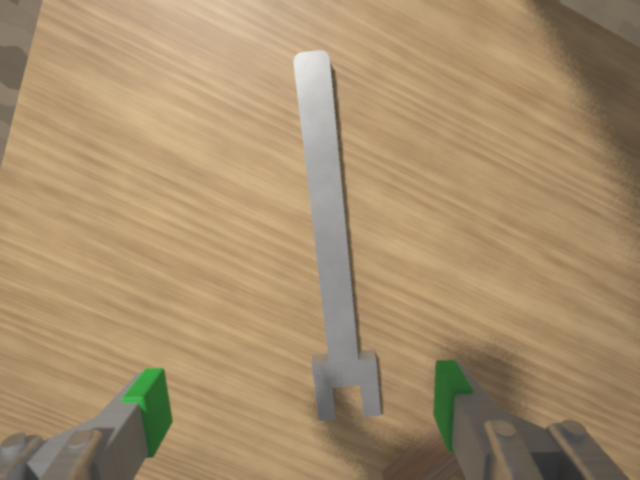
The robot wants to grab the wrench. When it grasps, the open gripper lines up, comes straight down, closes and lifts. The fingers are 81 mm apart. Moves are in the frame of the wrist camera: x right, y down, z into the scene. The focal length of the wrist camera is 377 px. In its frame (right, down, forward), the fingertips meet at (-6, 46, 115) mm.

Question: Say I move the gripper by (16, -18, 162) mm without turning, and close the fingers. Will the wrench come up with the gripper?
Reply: Yes

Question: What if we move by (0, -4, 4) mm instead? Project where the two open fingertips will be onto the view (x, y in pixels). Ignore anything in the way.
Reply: (175, 375) and (430, 368)

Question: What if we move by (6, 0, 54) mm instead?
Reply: (230, 346) and (410, 340)

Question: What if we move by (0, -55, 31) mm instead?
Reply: (200, 221) and (409, 213)

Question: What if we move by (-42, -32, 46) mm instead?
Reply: (114, 276) and (302, 270)

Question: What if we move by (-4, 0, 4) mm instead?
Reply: (161, 390) and (416, 383)

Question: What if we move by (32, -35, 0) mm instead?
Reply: (273, 280) and (538, 271)
